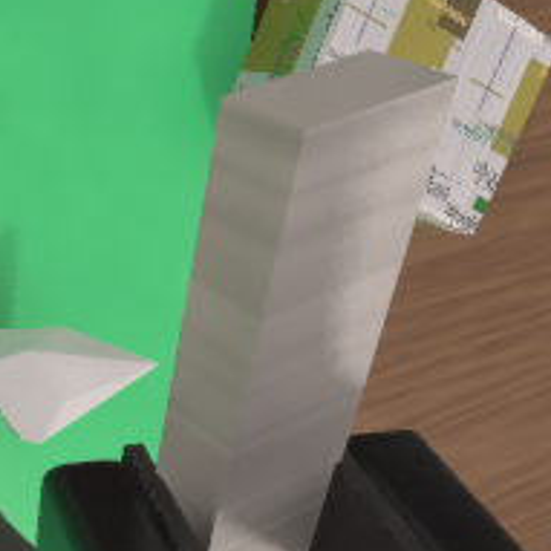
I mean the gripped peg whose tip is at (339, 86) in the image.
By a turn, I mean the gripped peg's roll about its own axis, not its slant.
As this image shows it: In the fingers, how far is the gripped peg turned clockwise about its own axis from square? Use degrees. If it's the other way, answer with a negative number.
-23
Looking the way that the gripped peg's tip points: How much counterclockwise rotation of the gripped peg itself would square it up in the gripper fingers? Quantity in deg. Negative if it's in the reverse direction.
23
